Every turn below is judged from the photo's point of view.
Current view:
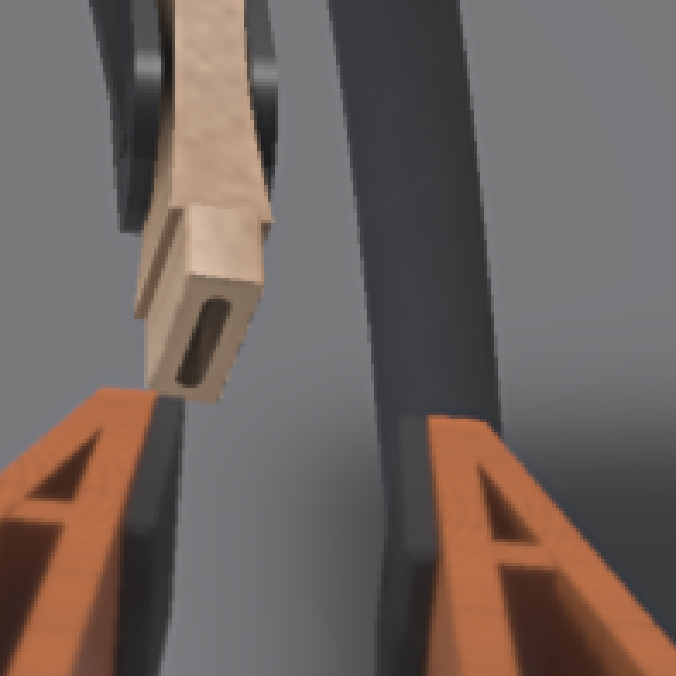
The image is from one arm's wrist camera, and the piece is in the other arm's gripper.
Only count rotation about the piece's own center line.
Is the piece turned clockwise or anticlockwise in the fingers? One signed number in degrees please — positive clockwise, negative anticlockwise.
6.9
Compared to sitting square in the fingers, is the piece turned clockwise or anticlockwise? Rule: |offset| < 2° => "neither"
clockwise
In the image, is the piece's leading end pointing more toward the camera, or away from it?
toward
